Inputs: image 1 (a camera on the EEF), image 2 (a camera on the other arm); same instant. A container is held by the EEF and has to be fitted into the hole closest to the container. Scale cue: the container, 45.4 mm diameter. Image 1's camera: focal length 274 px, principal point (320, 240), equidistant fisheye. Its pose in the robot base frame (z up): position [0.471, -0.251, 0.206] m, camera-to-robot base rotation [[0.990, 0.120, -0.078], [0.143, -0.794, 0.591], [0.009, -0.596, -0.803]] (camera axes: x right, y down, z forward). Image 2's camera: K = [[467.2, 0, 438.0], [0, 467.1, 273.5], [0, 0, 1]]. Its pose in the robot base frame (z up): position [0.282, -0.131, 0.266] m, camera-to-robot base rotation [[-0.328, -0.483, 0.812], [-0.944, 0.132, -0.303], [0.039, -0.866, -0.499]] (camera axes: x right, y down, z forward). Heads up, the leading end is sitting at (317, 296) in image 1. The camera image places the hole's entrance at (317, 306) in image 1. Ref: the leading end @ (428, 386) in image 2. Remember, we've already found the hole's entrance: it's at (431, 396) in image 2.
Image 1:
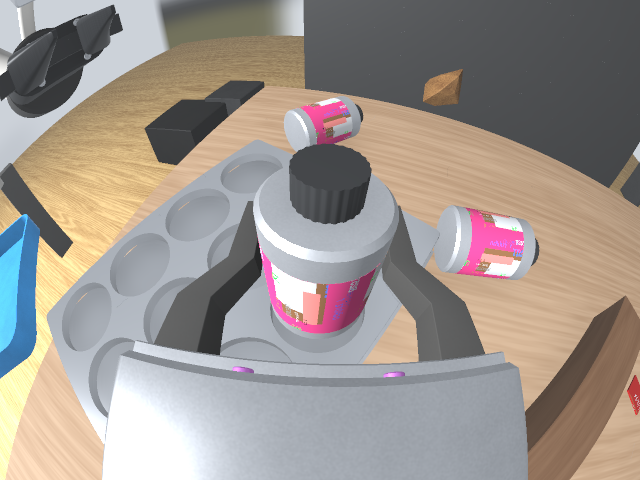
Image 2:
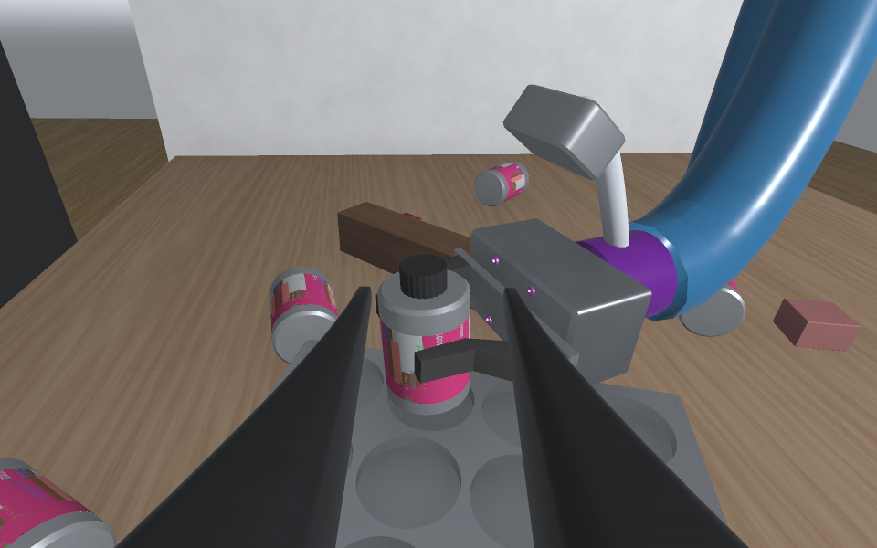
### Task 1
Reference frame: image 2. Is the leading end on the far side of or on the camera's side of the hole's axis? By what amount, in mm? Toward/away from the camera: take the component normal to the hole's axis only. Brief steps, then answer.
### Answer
Image 2: leading end at (428, 386), hole at (431, 396)
Image 1: leading end at (317, 296), hole at (317, 306)
Let g be the gap along the axis, d the offset away from image 2's camera, and s the offset to the right in image 2
s ≈ -1.7 mm
In image 2 it looks 5.2 mm out along the axis: 0.71 g + 0.7 d = 5.2
In image 1 it looks 0.0 mm across the axis (right is positive): 0.88 d - 0.47 s = 0.0
Solving: g = 8.2 mm, d = -0.9 mm
Final answer: camera's side, 0.9 mm
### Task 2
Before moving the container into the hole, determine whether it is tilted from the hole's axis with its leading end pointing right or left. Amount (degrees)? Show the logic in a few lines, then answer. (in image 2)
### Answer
Leading end at (428, 386)
50 mm back along its center line: (425, 311)
If it were straight, that would be at (431, 312)
The difference has a component of 6.3 px left
At about 2.0 px/mm, that's 6.3 / 2.0 = 3.2 mm
Its upper end leans asin(3.2 / 50) = 4° that way, so its leading end points right
Final answer: right, 4 deg
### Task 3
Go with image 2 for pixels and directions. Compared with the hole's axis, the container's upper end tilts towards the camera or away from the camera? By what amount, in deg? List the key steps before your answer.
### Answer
Leading end at (428, 386)
50 mm back along its center line: (425, 311)
If it were straight, that would be at (431, 312)
The difference has a component of 0.9 px away from the camera
At about 1.14 px/mm, that's 0.9 / 1.14 = 0.8 mm
Its upper end leans asin(0.8 / 50) = 1° that way, so its leading end points towards the camera
Final answer: away, 1 deg
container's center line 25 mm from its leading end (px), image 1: (320, 268)
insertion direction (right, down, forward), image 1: [-0.01, 0.60, 0.80]
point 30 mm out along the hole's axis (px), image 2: (432, 355)
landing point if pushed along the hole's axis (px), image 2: (428, 397)
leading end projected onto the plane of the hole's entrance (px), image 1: (317, 303)
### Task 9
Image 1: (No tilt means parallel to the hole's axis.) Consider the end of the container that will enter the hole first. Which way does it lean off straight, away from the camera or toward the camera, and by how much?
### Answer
Toward the camera, 3°
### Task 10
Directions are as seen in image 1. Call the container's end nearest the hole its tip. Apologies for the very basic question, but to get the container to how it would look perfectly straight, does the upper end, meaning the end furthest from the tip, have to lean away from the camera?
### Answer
No
